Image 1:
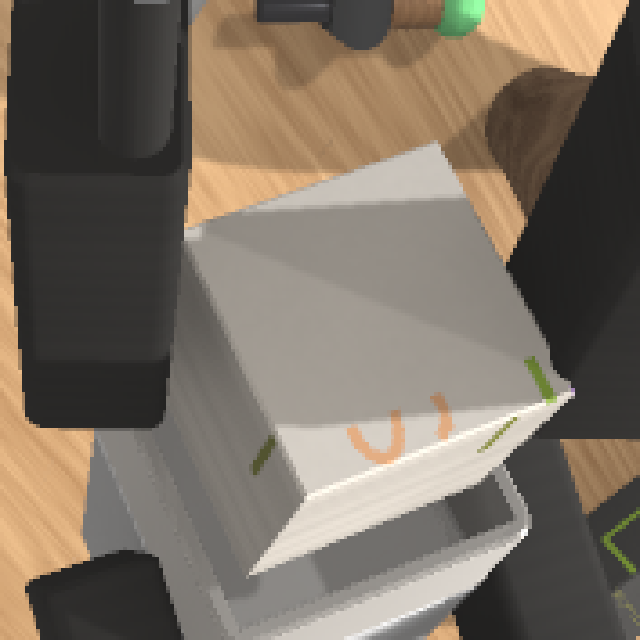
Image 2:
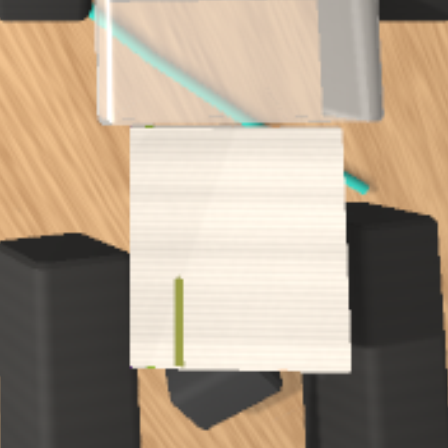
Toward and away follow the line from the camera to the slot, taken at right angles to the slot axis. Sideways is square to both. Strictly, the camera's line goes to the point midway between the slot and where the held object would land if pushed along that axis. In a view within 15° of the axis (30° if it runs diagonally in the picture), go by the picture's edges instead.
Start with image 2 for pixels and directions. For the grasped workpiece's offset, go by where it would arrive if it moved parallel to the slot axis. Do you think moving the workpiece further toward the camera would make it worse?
No

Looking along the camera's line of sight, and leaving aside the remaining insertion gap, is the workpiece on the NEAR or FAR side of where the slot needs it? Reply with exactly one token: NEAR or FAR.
FAR

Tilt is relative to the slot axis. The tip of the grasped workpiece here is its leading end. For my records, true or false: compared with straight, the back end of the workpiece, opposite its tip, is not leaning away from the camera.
True

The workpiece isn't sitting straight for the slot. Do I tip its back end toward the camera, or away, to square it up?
Away

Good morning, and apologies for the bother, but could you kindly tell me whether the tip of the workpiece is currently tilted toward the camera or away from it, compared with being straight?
Away
